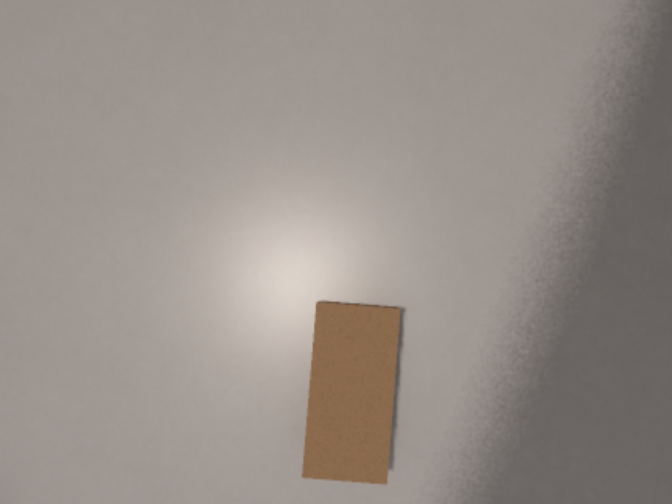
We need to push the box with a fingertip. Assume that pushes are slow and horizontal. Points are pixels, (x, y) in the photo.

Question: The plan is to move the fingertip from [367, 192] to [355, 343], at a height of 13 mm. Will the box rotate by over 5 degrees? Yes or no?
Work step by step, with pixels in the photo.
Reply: In the photo, it goes mostly down.
The center of mass is at [351, 387].
The push's line passes through the center of mass.
Pushing down, through the center of mass, slides it with almost no turn.
Answer: No
